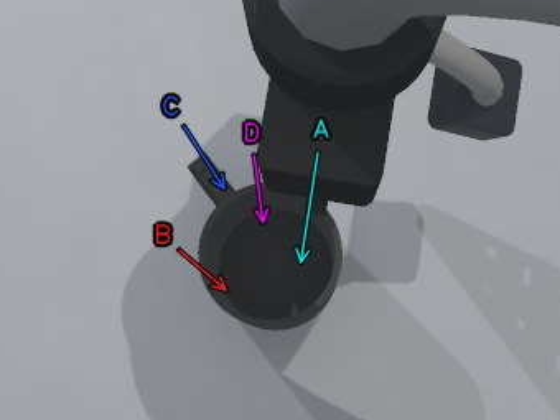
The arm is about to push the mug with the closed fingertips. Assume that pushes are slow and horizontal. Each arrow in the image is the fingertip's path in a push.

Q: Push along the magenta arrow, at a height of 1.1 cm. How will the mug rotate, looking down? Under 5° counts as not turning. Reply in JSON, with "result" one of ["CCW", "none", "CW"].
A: {"result": "none"}

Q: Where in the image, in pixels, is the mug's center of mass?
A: (266, 252)

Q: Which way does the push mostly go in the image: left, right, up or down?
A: down

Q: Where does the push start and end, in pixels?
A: From (254, 154) to (262, 222)
